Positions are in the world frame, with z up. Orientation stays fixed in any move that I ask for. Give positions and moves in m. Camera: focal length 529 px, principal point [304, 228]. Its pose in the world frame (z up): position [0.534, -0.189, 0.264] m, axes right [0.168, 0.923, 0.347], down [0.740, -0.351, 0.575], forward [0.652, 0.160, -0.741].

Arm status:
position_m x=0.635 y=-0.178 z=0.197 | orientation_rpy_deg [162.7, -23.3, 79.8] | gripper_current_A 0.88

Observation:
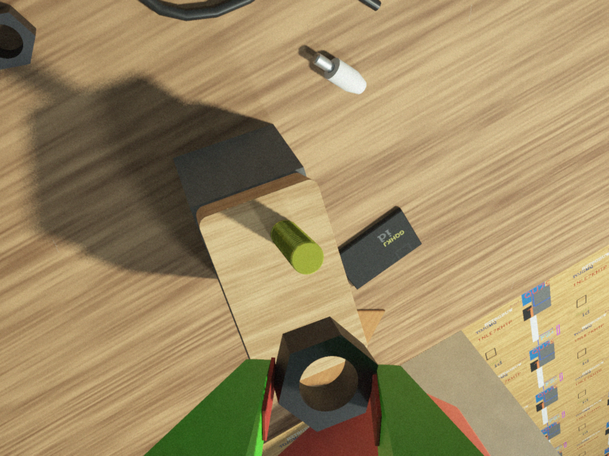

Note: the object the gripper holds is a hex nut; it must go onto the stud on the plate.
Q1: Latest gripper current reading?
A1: 0.88 A
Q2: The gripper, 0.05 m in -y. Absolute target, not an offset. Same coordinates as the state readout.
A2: x=0.635 y=-0.228 z=0.197
